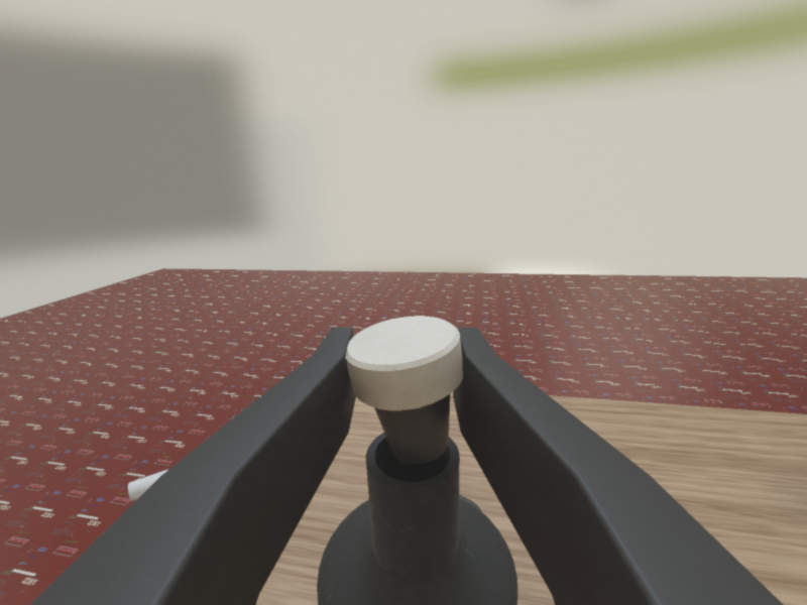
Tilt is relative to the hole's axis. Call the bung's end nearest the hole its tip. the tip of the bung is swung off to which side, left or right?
right
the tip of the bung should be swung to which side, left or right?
left
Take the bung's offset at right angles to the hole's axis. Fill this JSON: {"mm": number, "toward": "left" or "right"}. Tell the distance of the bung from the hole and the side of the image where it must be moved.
{"mm": 2, "toward": "left"}
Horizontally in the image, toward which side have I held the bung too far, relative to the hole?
The right.
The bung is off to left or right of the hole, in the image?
Right
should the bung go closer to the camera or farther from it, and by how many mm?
closer to the camera, 1 mm
